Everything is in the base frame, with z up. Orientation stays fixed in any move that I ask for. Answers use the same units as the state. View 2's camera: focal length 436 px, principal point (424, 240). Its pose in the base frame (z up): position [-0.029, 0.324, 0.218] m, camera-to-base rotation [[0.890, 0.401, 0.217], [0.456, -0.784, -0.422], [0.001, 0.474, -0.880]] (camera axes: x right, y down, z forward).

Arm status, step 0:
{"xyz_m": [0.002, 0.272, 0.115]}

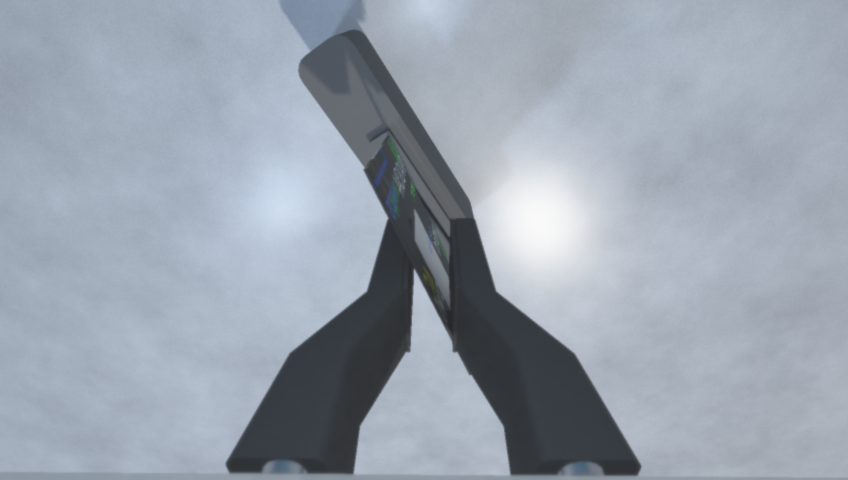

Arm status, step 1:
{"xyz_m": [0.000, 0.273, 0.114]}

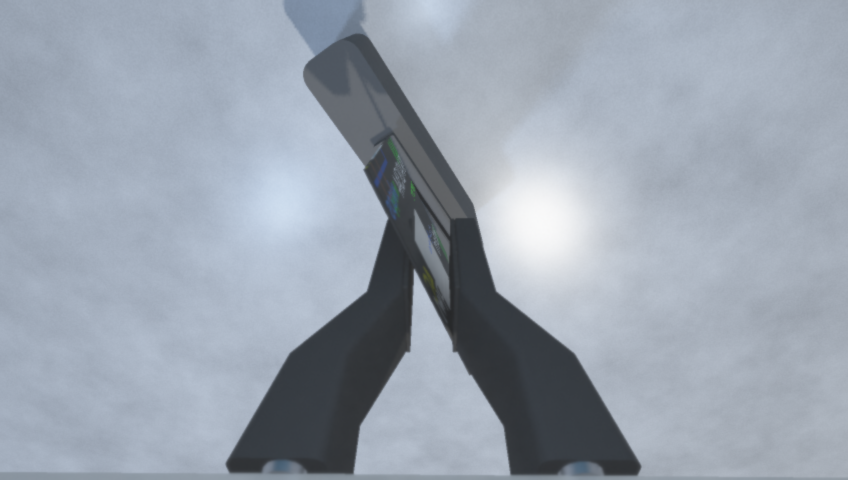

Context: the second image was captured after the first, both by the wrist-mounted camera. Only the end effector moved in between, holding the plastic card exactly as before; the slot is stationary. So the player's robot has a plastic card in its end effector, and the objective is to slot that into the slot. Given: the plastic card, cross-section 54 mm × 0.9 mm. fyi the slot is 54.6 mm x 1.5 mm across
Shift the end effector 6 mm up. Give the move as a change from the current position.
[0.000, 0.000, 0.006]
